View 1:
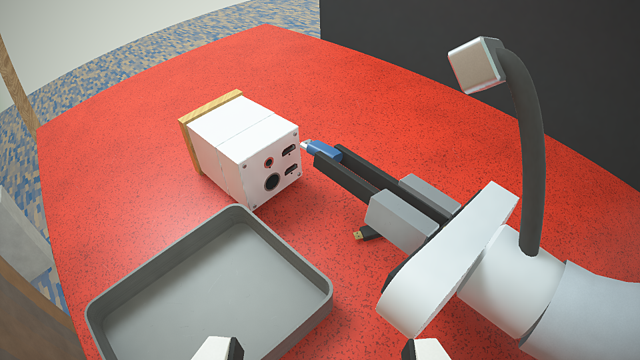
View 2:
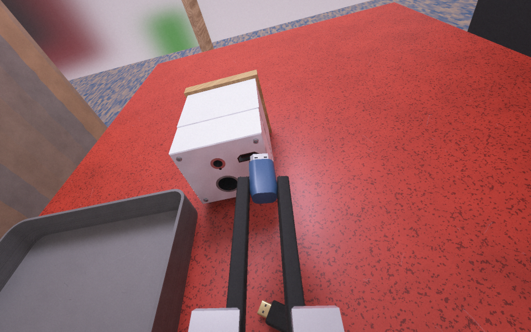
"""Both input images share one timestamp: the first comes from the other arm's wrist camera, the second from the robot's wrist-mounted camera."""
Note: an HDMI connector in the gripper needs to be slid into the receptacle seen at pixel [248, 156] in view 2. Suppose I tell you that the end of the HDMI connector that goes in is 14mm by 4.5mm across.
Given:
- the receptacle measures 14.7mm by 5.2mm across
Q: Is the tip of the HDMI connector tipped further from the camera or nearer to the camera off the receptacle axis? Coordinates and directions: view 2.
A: Further

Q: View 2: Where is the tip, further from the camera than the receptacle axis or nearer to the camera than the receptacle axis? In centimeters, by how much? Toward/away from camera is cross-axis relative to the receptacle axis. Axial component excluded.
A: 1.00 cm nearer

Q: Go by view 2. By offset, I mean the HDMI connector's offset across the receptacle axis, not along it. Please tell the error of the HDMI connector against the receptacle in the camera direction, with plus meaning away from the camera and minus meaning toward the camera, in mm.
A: -10.0 mm

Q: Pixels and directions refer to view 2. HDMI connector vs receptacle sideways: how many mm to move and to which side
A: 8.5 mm, left

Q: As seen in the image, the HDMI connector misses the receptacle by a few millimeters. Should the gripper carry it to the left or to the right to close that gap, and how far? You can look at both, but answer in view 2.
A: To the left, 8.5 mm

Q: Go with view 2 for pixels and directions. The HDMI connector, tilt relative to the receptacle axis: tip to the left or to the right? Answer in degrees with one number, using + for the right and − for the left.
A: 0.4
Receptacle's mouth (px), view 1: (288, 149)
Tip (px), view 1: (305, 142)
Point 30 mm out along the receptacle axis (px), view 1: (312, 164)
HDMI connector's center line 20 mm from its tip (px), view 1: (321, 150)
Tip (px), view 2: (260, 156)
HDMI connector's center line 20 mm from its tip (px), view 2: (262, 176)
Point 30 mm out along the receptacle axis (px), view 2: (249, 187)
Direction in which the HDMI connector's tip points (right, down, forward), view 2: [-0.07, -0.64, 0.77]
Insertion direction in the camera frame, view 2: [-0.08, -0.68, 0.73]
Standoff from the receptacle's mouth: 1.18 cm
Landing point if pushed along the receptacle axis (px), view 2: (259, 145)
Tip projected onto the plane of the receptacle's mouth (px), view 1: (296, 137)

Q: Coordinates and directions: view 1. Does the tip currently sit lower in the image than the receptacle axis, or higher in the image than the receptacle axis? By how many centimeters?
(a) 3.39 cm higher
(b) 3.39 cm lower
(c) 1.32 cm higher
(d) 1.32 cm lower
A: c

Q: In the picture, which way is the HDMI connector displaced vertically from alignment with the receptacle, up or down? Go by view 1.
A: Up
